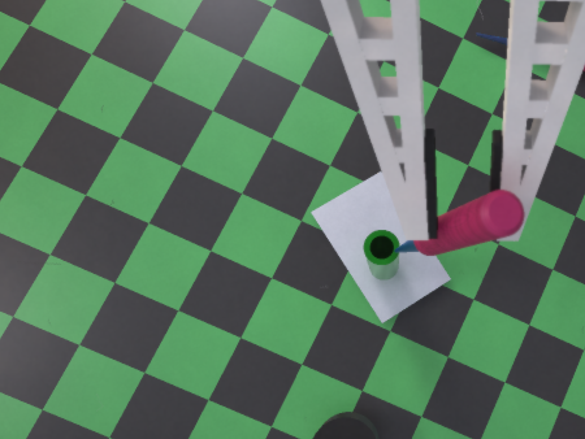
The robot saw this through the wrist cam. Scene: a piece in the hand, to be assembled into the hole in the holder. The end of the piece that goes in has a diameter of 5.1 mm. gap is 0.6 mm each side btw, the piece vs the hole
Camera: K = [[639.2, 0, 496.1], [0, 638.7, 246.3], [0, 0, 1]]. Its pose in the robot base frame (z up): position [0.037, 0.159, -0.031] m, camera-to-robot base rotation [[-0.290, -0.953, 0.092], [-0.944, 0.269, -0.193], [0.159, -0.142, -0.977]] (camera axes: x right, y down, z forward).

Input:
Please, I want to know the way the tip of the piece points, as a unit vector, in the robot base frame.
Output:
[0.11, 0.19, -0.97]
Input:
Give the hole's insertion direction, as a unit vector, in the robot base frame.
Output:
[0.00, 0.00, -1.00]
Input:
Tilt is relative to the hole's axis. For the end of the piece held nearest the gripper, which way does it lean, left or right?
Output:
right
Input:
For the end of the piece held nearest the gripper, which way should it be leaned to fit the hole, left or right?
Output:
left
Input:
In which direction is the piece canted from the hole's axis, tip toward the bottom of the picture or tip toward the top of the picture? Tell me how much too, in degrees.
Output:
2.8° up
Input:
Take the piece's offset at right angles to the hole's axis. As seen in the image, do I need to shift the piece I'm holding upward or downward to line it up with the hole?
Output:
upward
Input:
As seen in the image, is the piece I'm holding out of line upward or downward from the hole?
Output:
downward
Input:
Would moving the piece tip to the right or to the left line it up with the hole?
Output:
left
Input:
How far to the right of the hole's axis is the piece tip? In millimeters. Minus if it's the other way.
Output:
3.9
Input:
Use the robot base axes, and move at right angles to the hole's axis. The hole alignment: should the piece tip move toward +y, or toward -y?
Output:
+y
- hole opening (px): x=381, y=247
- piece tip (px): x=396, y=250
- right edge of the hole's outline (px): x=393, y=247
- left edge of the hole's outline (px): x=369, y=247
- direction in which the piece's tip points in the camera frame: [-0.37, 0.09, 0.92]
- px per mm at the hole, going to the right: 3.8
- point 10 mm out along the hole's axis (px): x=381, y=241
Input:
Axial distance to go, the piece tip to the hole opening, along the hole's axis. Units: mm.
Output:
Hard to tell from nearly end-on: about 0 to 9 mm. A look from the side would help.
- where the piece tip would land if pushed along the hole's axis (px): x=396, y=253
